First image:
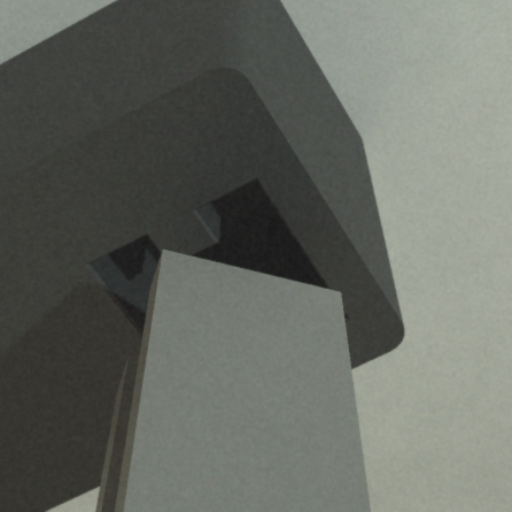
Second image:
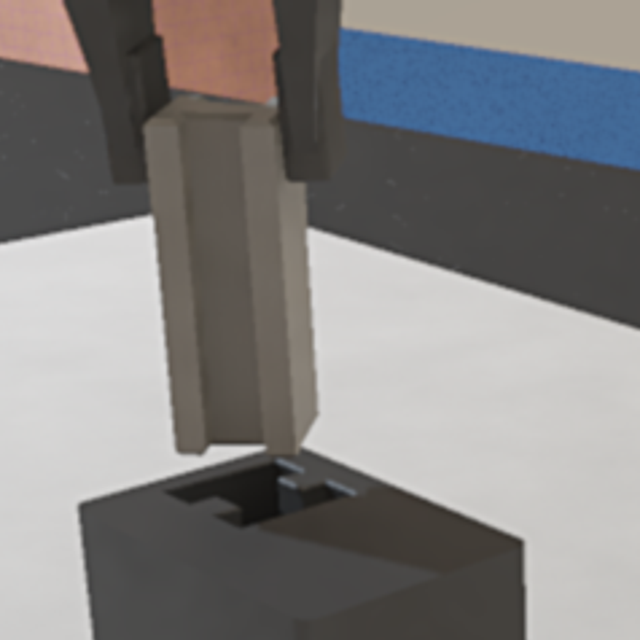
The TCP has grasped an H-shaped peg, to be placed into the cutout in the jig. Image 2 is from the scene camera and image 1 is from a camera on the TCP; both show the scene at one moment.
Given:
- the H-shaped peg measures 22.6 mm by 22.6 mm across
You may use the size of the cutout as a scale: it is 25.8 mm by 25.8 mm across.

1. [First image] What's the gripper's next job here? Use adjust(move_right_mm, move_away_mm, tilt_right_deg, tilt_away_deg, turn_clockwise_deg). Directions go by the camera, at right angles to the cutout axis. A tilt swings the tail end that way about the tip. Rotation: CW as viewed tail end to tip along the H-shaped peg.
adjust(-1.1, 1.1, 0, 0, 43)
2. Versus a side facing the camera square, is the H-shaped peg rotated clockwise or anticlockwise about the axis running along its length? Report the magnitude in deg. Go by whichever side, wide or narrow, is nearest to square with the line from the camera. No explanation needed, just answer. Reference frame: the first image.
15 deg clockwise
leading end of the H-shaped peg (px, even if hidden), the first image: (227, 337)
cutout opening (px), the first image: (220, 292)
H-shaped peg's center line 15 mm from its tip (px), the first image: (224, 424)
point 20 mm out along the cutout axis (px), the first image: (215, 396)
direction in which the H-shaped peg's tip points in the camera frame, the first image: [-0.06, -0.41, 0.91]
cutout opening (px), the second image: (259, 492)
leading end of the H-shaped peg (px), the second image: (249, 438)
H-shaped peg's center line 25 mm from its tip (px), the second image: (239, 310)
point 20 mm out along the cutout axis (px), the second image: (251, 392)
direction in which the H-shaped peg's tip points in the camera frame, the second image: [-0.01, 0.91, 0.41]
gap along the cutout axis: 10.6 mm
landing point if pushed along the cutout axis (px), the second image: (253, 490)
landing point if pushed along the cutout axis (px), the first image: (229, 286)
